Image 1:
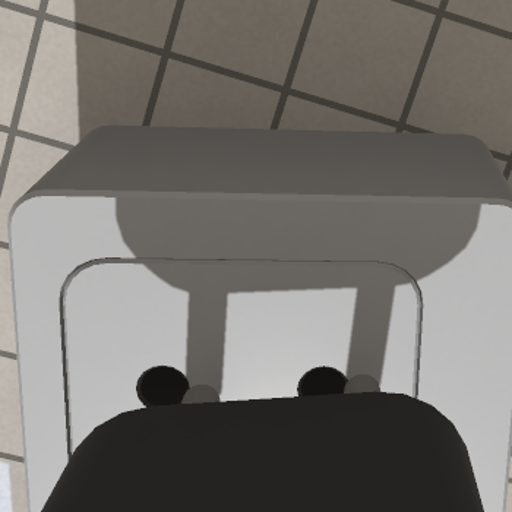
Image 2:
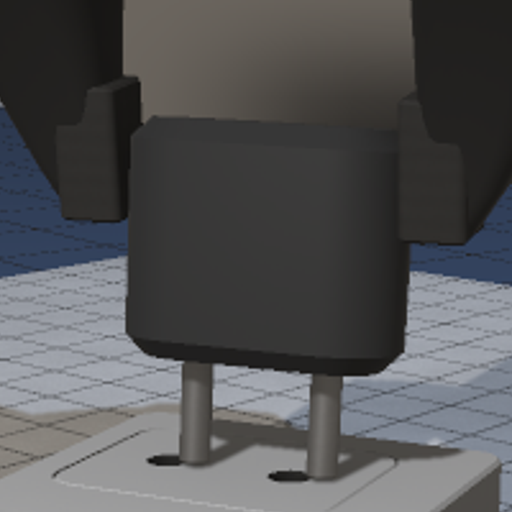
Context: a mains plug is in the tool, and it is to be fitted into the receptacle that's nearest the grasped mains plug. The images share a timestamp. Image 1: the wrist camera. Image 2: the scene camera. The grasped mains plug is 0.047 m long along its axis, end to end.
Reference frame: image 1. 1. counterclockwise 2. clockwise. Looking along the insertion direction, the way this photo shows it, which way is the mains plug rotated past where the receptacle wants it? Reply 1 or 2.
1

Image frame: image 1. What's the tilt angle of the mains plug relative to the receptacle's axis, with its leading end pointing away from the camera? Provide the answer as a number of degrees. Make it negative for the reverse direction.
6

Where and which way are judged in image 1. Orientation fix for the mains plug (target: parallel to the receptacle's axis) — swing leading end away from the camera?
No

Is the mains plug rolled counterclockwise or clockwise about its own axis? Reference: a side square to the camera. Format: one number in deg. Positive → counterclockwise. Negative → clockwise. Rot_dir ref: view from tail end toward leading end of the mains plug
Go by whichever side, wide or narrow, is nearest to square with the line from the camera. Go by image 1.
10

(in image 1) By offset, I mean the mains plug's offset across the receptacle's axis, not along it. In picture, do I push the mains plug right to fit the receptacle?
No

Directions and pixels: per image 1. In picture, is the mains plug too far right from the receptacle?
Yes
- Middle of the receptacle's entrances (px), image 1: (243, 389)
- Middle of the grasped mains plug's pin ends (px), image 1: (282, 394)
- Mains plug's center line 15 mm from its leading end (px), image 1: (272, 472)
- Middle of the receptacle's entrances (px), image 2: (228, 468)
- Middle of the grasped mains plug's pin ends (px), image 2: (257, 470)
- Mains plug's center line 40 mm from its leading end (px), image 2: (270, 179)
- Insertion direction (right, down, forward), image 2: [-0.01, 0.95, 0.30]
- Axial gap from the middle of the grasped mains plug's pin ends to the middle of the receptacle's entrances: 0.4 mm
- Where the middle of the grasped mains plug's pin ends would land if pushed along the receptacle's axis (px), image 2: (257, 473)
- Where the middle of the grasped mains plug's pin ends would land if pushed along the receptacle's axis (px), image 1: (283, 392)
